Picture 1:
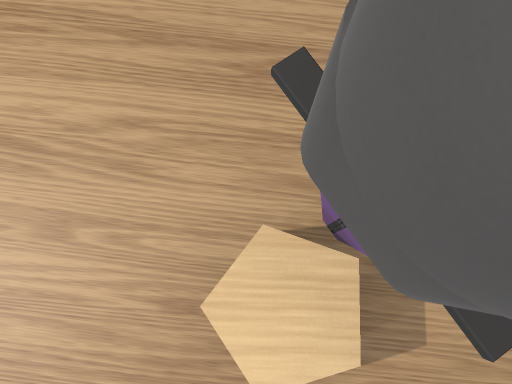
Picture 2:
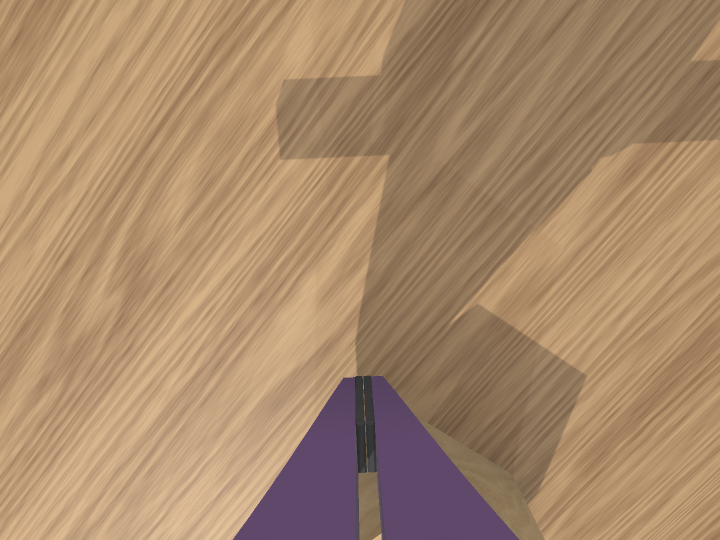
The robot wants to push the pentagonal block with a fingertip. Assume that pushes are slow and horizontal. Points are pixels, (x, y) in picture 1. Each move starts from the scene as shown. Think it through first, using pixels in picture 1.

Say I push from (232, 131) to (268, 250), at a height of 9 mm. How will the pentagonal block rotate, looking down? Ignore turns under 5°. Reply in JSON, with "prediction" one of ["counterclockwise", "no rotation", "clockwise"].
Center of mass: (284, 304)
The line of the push goes through the center of mass.
That leaves almost no lever to turn it.
Answer: {"prediction": "no rotation"}

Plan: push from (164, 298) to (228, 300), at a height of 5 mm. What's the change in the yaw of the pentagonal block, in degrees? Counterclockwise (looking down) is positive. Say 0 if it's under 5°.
Center of mass: (284, 304)
The line of the push goes through the center of mass.
That leaves almost no lever to turn it.
Answer: 0
